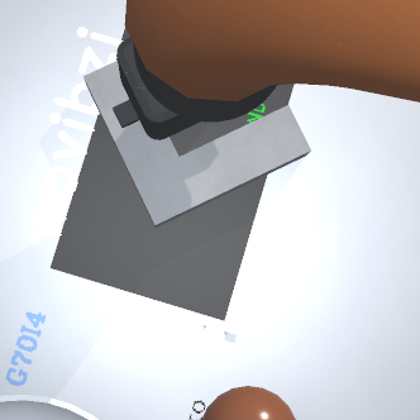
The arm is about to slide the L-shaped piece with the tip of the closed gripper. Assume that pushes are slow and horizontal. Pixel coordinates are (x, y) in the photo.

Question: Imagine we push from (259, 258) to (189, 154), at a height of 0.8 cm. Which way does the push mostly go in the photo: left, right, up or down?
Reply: up

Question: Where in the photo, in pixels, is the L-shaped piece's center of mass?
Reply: (185, 148)

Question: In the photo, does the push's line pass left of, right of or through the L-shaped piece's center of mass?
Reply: Through it

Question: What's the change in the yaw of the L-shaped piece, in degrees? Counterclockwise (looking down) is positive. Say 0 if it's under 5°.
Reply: 0
